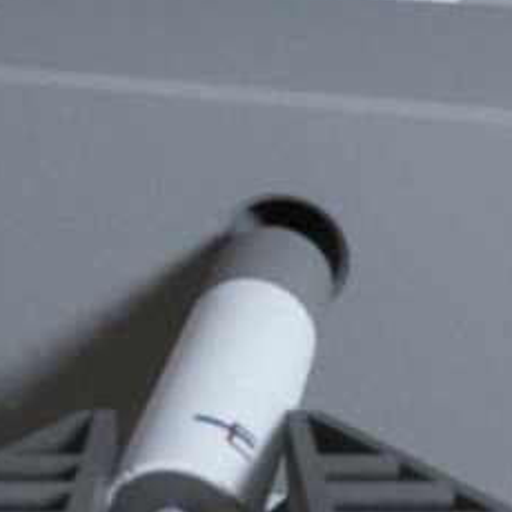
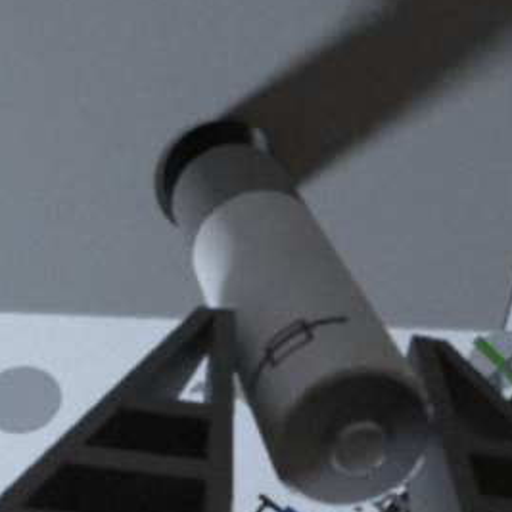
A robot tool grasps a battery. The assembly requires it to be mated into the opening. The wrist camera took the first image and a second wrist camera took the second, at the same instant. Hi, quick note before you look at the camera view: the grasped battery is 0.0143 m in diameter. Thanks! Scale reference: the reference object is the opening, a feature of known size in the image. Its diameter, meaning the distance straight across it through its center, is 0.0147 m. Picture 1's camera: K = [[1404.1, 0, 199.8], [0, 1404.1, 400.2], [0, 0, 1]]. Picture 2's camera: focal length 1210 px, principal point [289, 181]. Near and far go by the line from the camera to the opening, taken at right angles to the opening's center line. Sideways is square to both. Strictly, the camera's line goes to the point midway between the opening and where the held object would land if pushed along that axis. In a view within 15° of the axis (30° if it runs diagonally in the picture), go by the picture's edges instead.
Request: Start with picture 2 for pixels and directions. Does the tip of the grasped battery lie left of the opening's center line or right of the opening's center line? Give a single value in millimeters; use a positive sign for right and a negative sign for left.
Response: -0.2
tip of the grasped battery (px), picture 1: [273, 280]
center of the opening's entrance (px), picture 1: [280, 258]
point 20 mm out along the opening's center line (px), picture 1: [250, 336]
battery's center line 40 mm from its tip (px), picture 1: [200, 467]
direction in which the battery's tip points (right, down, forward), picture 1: [0.22, -0.52, 0.83]
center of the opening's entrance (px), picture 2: [222, 178]
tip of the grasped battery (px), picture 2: [231, 198]
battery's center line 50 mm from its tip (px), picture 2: [356, 441]
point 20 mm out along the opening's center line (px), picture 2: [258, 249]
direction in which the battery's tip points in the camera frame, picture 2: [-0.25, -0.39, 0.89]
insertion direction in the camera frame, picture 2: [-0.25, -0.39, 0.89]
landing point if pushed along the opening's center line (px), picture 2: [221, 178]
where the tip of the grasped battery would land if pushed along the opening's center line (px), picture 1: [282, 257]
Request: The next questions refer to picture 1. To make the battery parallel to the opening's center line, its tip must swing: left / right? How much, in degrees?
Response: 0 degrees
